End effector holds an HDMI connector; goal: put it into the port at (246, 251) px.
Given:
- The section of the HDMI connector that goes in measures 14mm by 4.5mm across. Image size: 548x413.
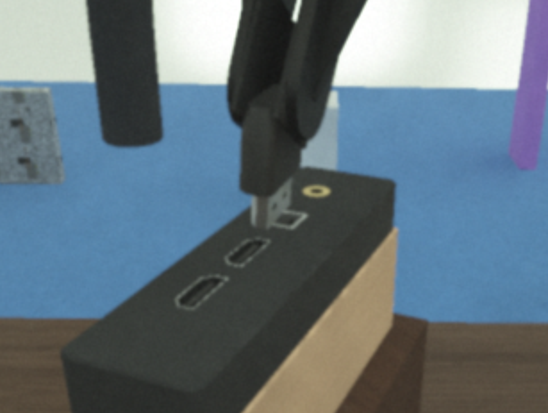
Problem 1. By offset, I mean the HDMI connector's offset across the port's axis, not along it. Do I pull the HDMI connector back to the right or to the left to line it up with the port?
left
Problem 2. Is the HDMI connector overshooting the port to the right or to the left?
right
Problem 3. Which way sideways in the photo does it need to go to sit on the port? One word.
left
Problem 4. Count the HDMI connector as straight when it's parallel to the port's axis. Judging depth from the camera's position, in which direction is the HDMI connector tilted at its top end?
Toward the camera's position
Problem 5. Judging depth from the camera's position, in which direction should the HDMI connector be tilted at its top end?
Away from the camera's position
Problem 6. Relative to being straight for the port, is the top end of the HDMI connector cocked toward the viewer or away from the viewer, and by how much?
Toward the viewer, 4°
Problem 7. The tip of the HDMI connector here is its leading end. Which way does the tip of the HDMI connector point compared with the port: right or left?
Left
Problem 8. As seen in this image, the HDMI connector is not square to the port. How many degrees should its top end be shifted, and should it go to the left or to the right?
4 degrees, to the left
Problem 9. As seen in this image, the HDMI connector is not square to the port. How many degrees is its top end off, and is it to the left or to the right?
4 degrees, to the right
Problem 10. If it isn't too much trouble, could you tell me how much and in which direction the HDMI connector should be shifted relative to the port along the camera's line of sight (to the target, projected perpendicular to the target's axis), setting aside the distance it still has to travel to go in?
7.7 mm away from the camera
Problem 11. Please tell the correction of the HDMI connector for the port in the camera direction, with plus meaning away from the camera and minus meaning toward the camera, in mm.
+7.7 mm
